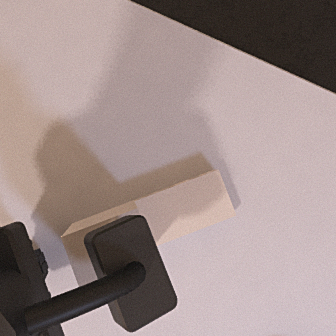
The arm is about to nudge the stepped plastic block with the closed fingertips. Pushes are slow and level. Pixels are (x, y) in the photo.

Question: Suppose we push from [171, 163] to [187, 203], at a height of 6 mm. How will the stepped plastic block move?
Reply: It slides, and turns clockwise by about 20° (seen from above).

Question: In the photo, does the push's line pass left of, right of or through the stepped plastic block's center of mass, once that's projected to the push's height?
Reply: Right of it
